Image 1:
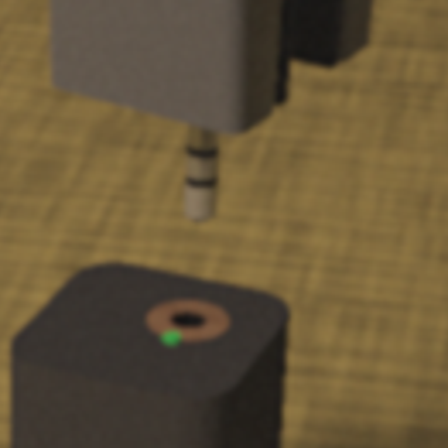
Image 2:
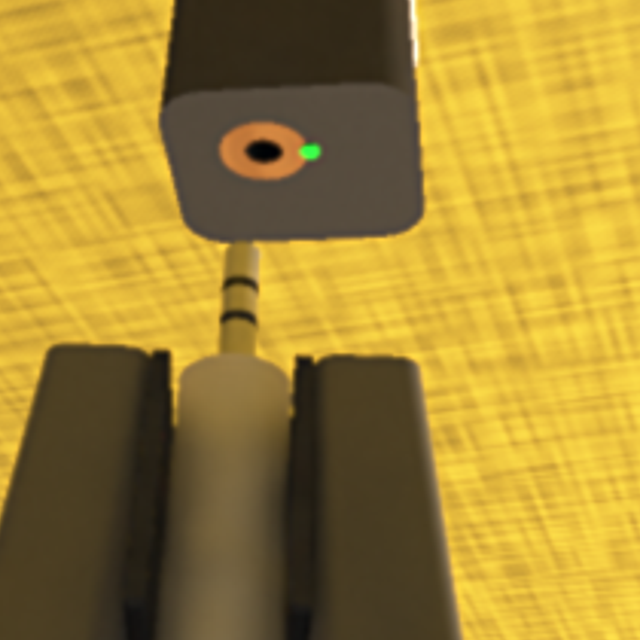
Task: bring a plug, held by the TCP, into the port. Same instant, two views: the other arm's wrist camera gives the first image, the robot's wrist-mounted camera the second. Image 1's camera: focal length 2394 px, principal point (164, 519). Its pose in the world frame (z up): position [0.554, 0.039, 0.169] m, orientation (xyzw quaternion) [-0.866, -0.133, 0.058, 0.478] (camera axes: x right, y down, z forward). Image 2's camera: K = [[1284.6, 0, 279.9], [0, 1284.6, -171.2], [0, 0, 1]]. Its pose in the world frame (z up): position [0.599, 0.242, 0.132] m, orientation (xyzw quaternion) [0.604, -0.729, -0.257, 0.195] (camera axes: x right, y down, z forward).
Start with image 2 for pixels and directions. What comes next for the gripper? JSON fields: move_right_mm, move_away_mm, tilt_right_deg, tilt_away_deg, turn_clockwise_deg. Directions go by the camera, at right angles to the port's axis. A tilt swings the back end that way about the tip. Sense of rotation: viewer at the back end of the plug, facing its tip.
{"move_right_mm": 1.7, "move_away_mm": 0.1, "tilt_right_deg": 0, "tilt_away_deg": 0, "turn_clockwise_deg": 0}
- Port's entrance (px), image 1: (188, 320)
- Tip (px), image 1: (200, 217)
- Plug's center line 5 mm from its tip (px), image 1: (201, 175)
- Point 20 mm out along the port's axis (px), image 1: (194, 153)
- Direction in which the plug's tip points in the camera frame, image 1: [-0.03, 0.84, 0.54]
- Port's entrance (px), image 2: (263, 151)
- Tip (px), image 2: (242, 248)
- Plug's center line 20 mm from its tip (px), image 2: (230, 450)
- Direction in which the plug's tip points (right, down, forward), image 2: [0.03, -0.61, 0.79]
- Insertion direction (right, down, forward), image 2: [0.03, -0.61, 0.79]
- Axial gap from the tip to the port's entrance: 11.9 mm
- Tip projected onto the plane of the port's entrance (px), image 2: (248, 149)
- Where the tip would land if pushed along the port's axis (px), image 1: (196, 314)
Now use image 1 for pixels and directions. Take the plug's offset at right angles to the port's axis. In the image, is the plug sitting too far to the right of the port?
Yes
